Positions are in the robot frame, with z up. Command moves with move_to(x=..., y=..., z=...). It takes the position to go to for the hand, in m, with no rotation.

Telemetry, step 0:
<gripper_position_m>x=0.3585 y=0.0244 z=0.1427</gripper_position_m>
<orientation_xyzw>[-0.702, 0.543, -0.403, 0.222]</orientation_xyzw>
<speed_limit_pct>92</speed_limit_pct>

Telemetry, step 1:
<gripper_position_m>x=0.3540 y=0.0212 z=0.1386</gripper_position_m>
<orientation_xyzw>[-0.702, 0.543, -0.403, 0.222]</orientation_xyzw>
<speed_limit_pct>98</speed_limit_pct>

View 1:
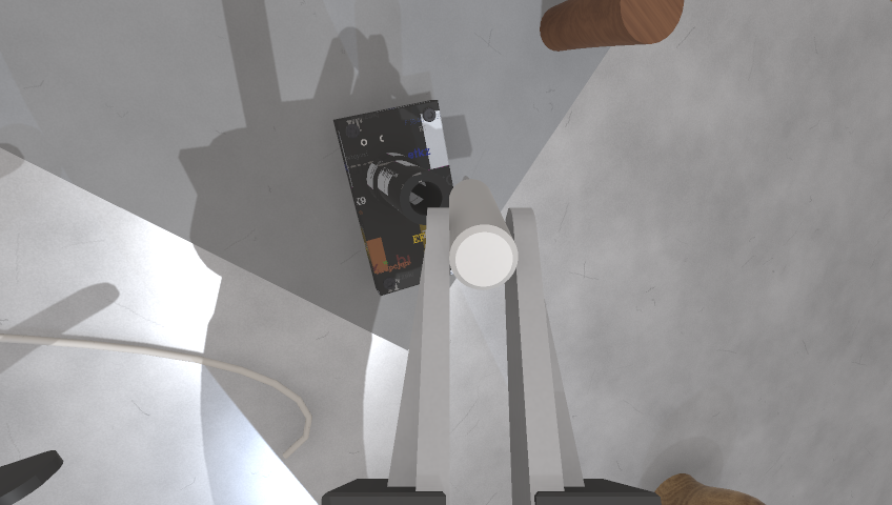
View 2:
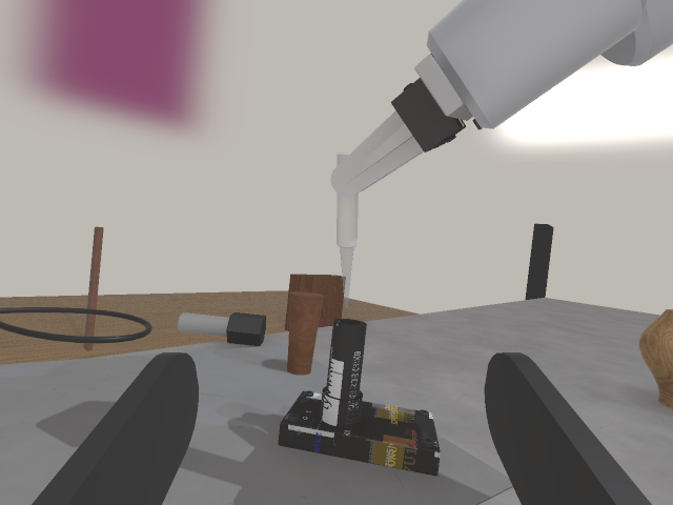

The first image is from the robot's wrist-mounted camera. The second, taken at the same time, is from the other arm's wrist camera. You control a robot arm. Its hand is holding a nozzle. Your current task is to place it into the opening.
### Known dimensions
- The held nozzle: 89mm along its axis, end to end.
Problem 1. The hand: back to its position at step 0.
move_to(x=0.3585, y=0.0244, z=0.1427)
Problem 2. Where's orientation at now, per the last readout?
[-0.702, 0.543, -0.403, 0.222]
